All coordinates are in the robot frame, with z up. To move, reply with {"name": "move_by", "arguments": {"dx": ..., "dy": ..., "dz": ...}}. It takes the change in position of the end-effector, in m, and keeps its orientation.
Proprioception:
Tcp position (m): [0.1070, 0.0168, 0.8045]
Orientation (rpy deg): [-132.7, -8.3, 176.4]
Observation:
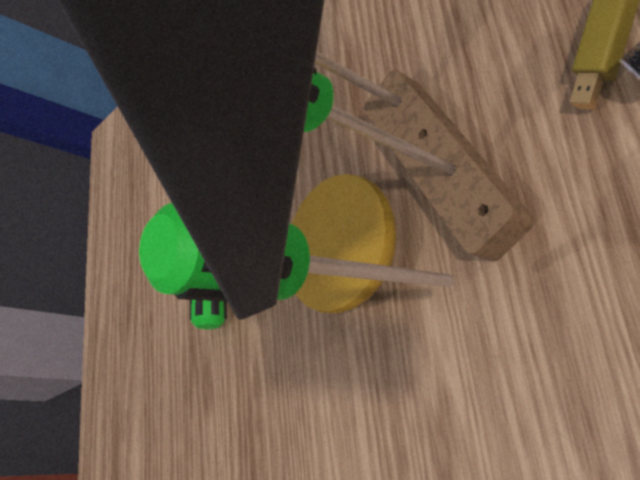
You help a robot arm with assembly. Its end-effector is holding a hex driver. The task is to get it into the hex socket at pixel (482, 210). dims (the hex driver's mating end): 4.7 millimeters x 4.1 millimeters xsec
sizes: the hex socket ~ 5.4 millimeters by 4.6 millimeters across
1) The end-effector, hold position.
{"name": "move_by", "arguments": {"dx": 0.0000, "dy": 0.0000, "dz": 0.0000}}
